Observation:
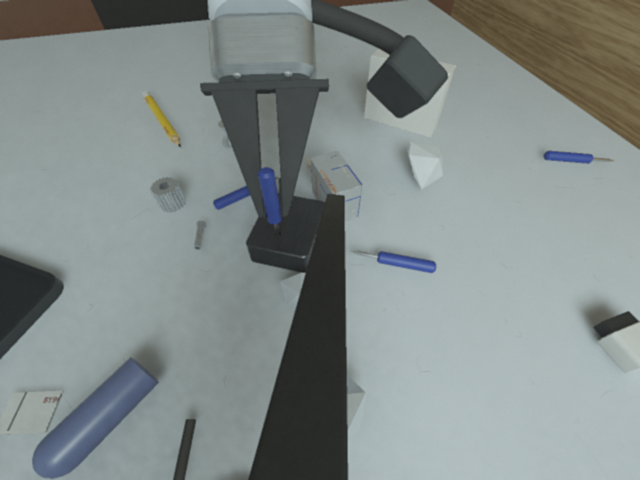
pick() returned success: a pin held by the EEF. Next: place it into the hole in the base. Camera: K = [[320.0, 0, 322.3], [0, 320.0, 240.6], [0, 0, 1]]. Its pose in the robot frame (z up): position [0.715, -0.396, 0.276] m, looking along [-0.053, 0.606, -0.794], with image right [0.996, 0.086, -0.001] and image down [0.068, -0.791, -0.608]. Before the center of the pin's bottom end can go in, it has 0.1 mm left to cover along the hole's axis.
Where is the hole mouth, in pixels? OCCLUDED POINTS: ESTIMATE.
(277, 233)
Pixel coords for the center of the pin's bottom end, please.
(278, 239)
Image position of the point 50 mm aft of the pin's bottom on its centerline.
(270, 195)
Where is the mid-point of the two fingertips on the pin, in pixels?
(273, 216)
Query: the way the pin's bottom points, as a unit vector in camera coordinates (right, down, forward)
[0.00, 0.61, 0.79]
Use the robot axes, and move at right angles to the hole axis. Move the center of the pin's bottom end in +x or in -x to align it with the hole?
-x
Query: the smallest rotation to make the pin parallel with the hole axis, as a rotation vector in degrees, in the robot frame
[0, 0, 0]
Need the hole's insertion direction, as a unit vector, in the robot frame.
[0.00, 0.00, -1.00]
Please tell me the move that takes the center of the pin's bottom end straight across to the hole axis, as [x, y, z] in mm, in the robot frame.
[-1.8, 6.6, 0.0]
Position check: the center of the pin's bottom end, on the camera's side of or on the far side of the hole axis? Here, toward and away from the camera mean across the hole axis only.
camera's side
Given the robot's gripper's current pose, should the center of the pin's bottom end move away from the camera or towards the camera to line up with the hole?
away
